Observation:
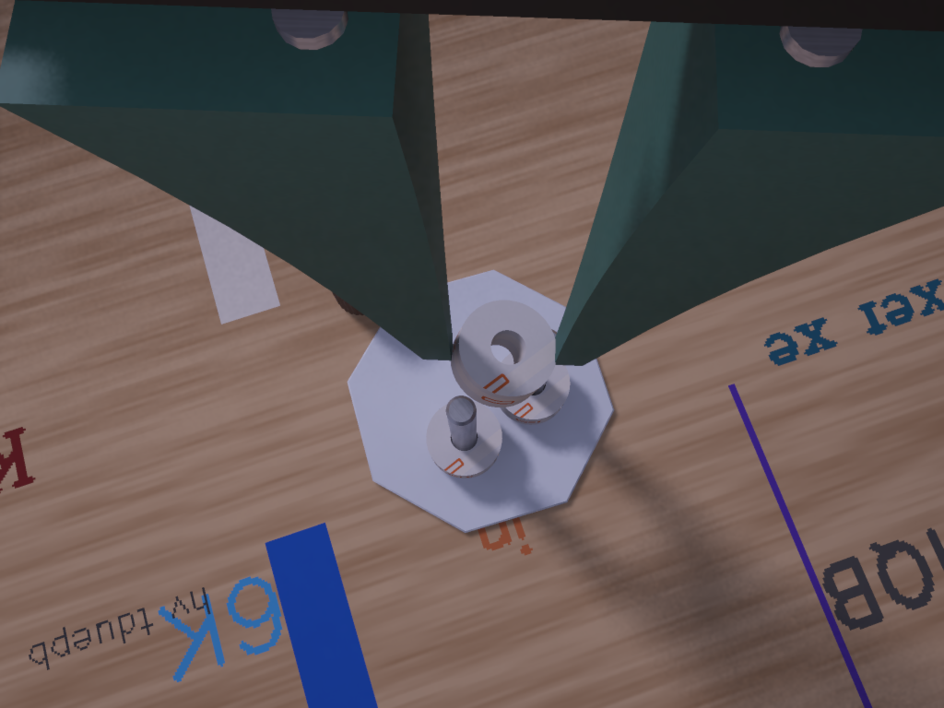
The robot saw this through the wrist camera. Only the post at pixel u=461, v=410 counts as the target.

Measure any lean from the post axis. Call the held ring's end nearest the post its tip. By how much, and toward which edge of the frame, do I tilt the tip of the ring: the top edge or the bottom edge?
4° toward the top edge
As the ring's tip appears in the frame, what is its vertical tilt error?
Tip tilted down
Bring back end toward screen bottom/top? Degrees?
Toward screen bottom, 4°
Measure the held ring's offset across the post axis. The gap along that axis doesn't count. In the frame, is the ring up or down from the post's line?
It's up from the line in the frame.
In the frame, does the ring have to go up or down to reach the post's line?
It has to go down in the frame.
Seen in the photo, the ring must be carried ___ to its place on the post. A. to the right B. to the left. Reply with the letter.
B
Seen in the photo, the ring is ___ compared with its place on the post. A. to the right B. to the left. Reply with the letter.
A
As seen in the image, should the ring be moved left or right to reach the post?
Left
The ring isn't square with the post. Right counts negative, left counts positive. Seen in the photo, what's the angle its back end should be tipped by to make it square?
12°
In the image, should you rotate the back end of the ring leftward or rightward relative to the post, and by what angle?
Leftward, 12°
